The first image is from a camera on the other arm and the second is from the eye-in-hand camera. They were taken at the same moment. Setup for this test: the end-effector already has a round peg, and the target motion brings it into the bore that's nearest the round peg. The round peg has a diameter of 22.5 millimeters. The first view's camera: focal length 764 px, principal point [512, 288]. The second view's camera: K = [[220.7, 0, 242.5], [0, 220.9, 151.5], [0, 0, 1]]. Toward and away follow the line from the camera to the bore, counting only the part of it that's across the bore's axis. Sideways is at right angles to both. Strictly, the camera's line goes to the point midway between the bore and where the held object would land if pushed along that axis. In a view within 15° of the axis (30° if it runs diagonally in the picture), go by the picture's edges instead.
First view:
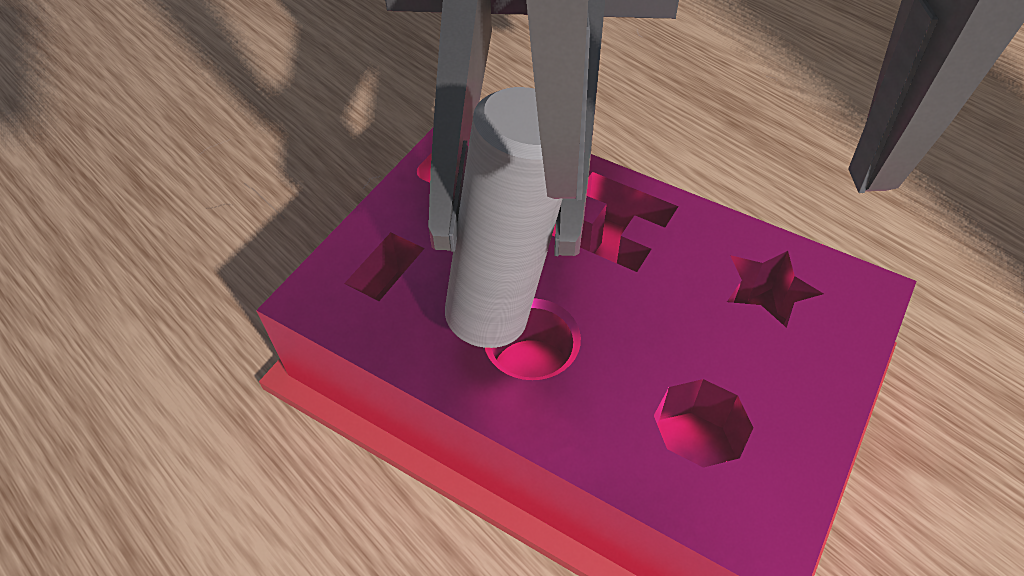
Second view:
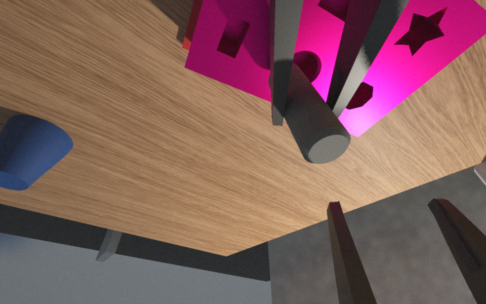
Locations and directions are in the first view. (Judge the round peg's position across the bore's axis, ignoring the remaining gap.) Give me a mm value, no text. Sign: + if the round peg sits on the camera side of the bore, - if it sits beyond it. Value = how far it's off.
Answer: -1.3
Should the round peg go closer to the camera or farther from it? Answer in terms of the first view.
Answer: Closer
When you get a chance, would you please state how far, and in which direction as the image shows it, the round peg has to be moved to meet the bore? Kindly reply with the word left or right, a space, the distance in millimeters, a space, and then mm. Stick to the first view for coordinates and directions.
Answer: right 12.8 mm
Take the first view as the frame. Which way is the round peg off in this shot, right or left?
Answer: It's off to the left.
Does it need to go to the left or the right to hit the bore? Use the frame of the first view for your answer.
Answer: right
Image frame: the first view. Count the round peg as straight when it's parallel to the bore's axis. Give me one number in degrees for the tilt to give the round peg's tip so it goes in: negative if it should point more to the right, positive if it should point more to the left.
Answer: -10°
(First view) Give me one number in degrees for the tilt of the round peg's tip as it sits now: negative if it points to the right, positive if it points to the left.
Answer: +10°
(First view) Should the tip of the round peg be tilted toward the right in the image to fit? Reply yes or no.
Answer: yes
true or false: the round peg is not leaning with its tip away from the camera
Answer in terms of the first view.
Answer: true
